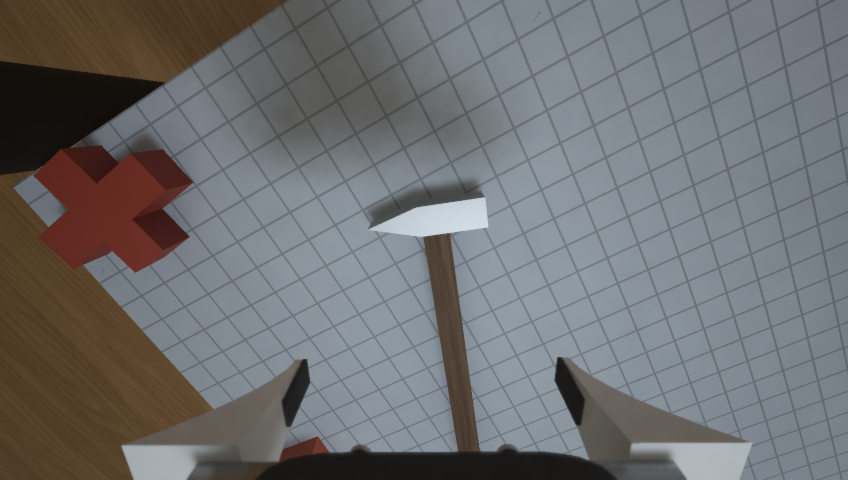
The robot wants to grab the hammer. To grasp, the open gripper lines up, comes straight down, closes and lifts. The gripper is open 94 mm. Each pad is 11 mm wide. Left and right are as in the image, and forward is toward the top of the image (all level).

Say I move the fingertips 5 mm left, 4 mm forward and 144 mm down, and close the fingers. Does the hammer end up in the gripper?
Yes.

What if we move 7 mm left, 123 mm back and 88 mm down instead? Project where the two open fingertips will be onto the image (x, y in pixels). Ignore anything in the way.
(353, 431) and (484, 430)

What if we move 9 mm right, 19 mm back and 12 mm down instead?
(343, 388) and (562, 387)

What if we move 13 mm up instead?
(297, 394) and (567, 393)

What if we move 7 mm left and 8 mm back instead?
(292, 387) and (533, 386)
